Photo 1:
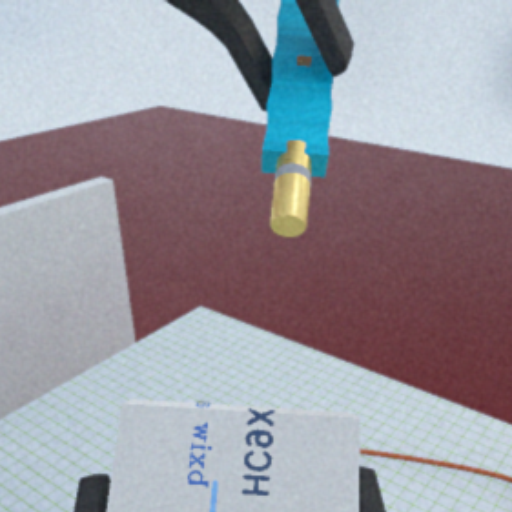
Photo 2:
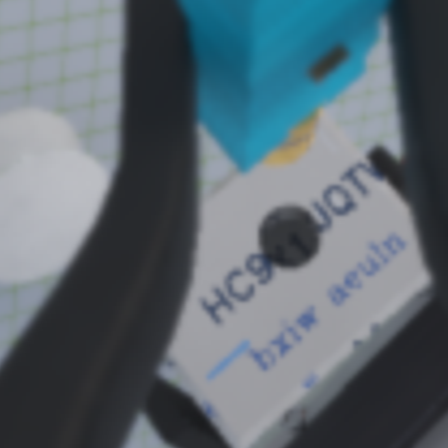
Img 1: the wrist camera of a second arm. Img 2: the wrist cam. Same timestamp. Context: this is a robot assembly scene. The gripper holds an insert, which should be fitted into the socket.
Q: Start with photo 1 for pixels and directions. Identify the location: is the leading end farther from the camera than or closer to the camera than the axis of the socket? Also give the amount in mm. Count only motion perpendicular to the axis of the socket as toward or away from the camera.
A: farther, 5.2 mm
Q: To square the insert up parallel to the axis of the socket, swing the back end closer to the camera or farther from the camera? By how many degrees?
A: farther, 1 deg
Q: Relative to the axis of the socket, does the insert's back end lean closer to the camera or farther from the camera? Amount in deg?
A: closer, 1 deg
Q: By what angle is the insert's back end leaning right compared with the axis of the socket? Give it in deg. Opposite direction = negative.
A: 2
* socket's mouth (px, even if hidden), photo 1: (263, 434)
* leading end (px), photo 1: (288, 226)
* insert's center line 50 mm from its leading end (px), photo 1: (305, 49)
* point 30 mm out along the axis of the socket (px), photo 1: (272, 294)
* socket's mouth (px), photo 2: (289, 236)
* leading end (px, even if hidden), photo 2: (275, 127)
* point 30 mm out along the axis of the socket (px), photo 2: (289, 208)
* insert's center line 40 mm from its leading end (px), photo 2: (291, 28)
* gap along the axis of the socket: 50.3 mm
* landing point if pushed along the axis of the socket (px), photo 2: (279, 195)
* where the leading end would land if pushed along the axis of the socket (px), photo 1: (276, 442)
